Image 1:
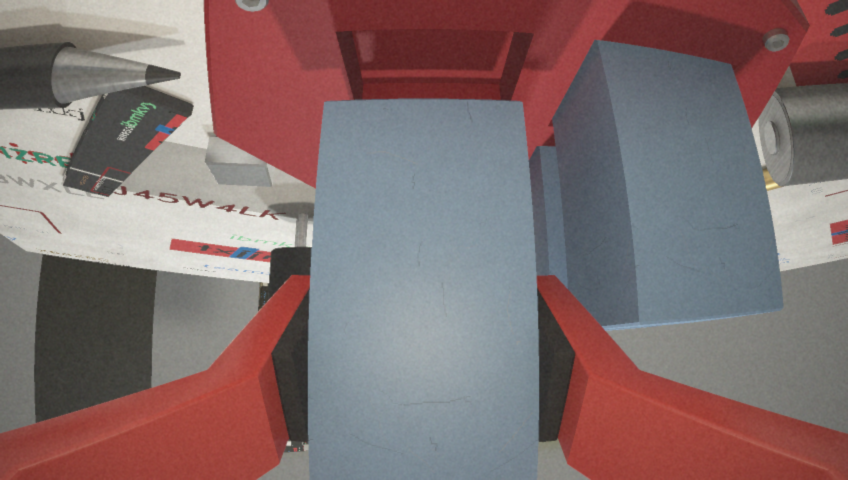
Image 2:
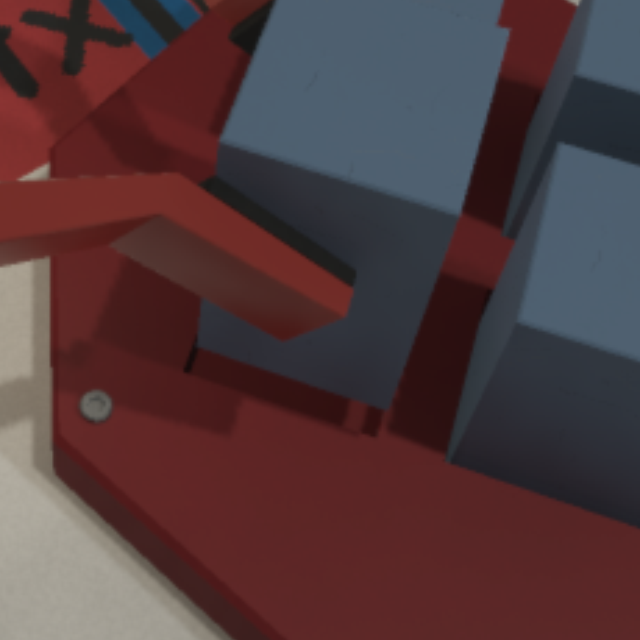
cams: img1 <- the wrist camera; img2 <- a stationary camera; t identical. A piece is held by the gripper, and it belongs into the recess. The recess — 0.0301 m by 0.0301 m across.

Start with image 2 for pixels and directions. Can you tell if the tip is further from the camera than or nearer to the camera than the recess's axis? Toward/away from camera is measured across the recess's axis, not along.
nearer
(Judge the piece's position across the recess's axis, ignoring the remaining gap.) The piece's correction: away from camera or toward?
Away from the camera.
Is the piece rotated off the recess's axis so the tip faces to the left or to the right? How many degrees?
0°
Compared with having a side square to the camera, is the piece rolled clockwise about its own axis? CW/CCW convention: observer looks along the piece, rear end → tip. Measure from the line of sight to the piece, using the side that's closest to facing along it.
yes
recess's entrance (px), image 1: [433, 83]
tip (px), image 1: [423, 141]
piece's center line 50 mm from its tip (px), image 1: [423, 448]
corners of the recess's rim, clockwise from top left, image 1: [335, 31], [534, 33], [502, 124], [360, 123]
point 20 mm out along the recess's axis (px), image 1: [434, 187]
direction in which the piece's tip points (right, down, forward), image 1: [0.00, -0.97, 0.23]
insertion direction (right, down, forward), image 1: [0.00, -0.97, 0.23]
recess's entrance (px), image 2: [306, 318]
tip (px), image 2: [318, 296]
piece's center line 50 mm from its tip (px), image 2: [365, 99]
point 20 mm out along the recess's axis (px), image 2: [321, 254]
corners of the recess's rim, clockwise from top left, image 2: [243, 210], [425, 268], [377, 438], [182, 371]
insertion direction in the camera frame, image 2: [-0.02, 0.60, 0.80]
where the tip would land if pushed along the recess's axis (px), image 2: [309, 330]
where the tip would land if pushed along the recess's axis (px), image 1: [423, 86]
